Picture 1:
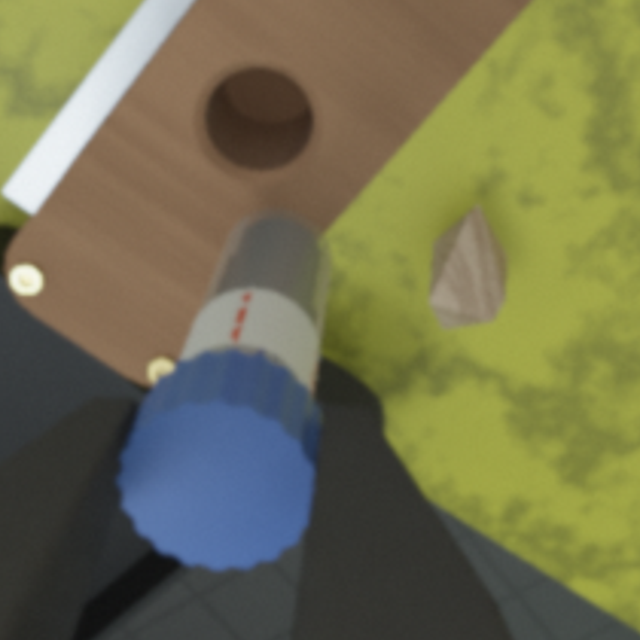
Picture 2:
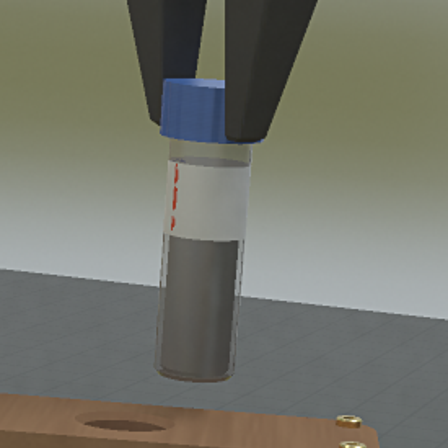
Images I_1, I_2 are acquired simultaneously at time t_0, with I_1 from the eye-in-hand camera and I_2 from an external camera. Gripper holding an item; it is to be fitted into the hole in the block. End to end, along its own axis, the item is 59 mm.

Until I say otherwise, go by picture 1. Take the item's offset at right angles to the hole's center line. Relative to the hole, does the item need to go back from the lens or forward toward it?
Forward toward the lens, 18 mm.
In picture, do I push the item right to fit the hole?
No
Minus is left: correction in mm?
-7 mm
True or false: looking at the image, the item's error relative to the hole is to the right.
True
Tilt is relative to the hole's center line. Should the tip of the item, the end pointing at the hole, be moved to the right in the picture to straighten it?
No
